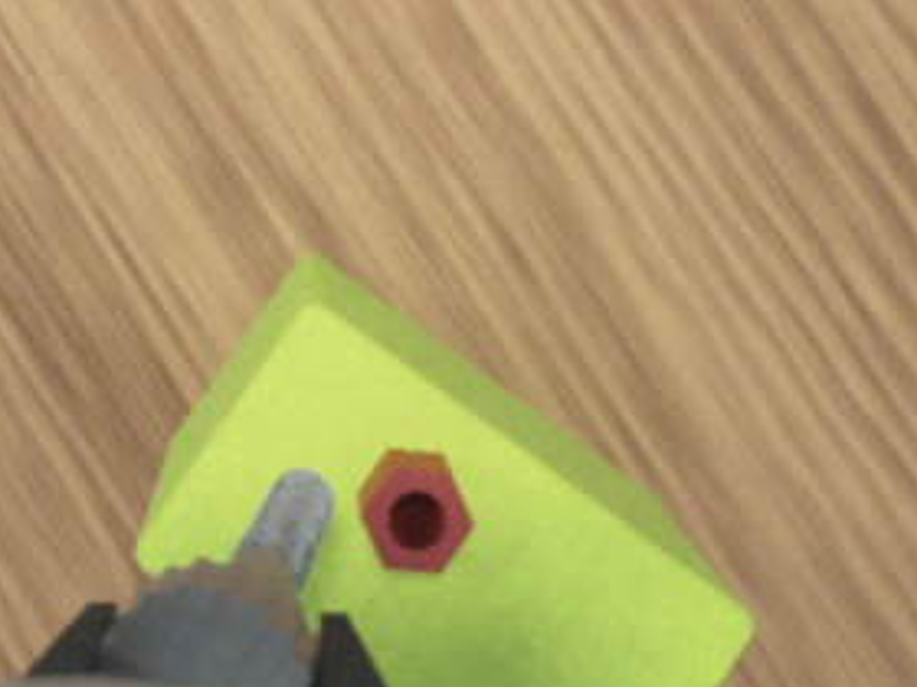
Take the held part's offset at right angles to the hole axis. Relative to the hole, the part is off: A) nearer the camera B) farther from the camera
A
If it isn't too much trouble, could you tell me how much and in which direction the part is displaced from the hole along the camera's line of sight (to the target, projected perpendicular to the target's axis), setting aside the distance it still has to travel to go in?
14.5 mm toward the camera
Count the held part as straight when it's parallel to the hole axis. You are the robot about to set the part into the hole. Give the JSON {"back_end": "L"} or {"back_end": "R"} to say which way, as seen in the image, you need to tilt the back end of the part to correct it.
{"back_end": "R"}
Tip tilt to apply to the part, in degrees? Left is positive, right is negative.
+10°
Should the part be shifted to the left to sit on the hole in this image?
No
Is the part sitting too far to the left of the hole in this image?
Yes
